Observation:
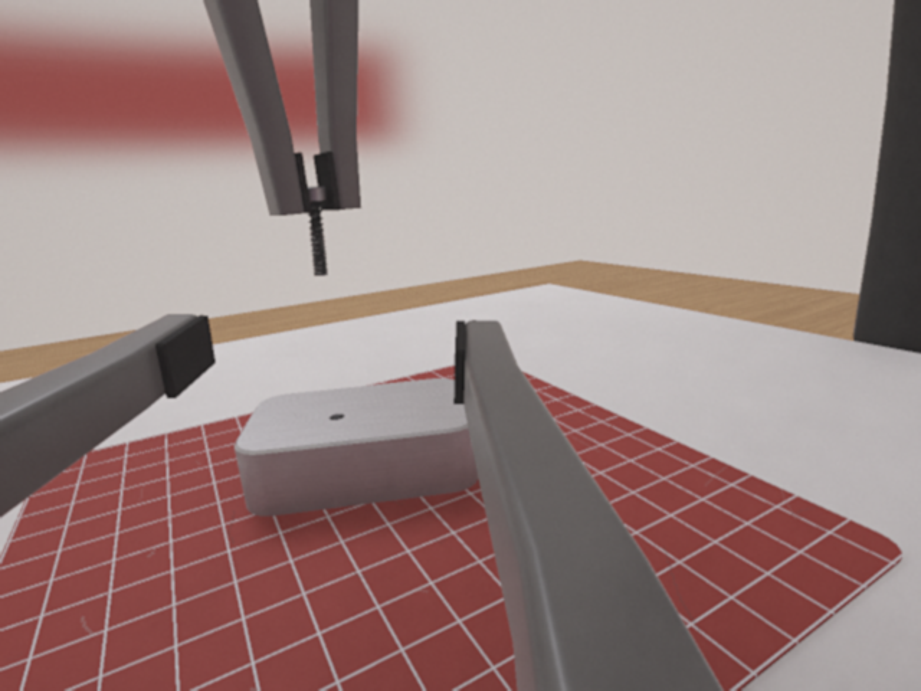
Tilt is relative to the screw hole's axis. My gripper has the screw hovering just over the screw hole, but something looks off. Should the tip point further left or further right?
Further right.

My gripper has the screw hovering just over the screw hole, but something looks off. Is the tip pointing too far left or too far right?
Too far left.

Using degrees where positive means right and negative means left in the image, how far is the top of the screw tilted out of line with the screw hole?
2°

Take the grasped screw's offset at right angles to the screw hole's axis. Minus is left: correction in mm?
-1.2 mm

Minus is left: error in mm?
1.2 mm
